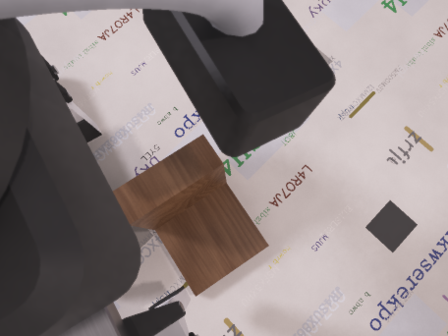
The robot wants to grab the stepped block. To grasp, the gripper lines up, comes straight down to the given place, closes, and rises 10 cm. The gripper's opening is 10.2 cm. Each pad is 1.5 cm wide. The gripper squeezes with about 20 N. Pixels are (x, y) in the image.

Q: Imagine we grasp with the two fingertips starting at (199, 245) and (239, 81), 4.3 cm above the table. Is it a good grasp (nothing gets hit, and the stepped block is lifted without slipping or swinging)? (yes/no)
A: no
